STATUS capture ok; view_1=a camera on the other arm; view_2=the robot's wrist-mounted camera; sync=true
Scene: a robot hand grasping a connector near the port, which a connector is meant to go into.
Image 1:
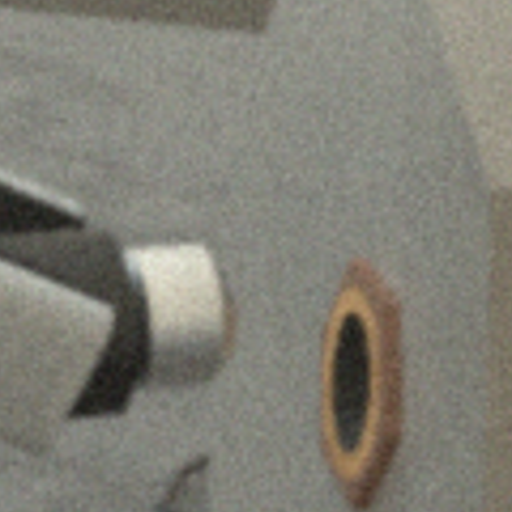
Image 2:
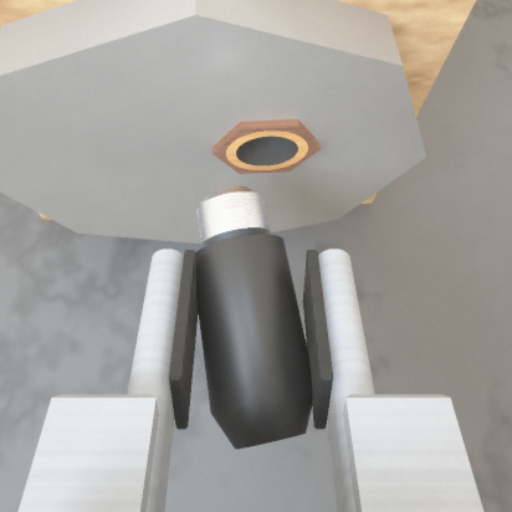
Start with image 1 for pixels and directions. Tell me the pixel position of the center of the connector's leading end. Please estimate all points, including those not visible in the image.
(220, 313)

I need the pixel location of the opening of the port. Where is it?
(350, 382)

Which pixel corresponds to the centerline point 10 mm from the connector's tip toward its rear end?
(142, 320)

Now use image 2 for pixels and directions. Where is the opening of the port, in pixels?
(267, 151)

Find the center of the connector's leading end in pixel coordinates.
(228, 195)

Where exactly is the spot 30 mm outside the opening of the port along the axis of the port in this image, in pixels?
(277, 260)

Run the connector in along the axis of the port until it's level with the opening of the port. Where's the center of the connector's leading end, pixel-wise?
(226, 146)

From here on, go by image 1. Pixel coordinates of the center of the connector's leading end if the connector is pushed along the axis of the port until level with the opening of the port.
(331, 317)

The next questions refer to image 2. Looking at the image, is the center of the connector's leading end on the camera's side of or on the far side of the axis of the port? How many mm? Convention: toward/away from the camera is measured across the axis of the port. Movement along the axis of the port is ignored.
camera's side, 5 mm

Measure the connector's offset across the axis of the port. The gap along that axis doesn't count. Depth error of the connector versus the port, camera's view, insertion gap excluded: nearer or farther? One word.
nearer

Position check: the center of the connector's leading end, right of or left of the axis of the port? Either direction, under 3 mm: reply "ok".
left

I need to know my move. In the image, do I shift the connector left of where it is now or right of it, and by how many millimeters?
Right of it, 11 mm

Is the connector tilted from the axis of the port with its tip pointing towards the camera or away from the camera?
towards

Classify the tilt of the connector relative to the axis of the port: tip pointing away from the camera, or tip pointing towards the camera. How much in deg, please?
towards, 4.2°

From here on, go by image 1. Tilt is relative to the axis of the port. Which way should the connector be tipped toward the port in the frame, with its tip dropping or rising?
dropping

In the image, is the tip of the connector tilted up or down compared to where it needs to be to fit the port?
up

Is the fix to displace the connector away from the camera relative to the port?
No

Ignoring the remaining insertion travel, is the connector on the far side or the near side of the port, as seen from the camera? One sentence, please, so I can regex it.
It is on the far side.
